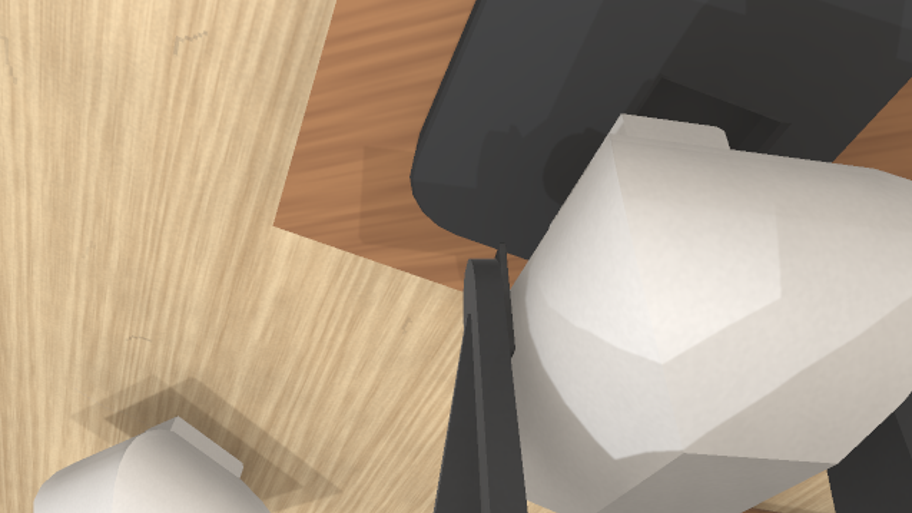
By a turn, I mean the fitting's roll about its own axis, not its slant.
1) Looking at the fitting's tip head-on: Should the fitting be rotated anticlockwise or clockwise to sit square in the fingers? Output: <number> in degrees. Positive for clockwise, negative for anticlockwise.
10
